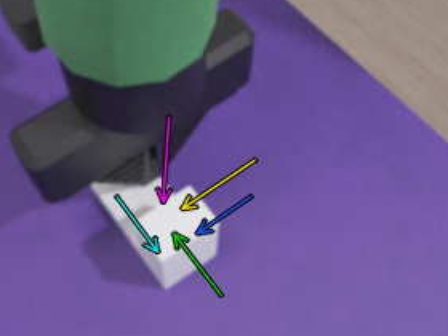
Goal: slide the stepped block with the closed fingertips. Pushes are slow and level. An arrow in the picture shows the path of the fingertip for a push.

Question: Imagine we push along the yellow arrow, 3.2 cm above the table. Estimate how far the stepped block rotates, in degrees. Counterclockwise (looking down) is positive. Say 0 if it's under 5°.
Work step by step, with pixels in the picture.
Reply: The push goes from [255, 160] to [182, 208].
In the picture, it goes mostly left.
The center of mass is at [165, 227]. Projected to the push's height, it's at [164, 219].
The push's line passes through the center of mass.
Pushing left, through the center of mass, slides it with almost no turn.
Answer: 0
